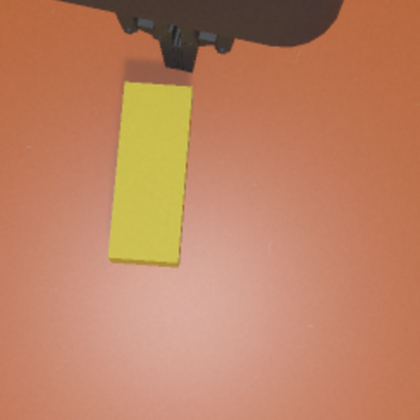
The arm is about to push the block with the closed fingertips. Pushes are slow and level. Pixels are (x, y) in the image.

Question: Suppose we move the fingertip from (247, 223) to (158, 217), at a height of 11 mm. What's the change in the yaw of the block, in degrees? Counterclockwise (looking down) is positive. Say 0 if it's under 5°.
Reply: -21
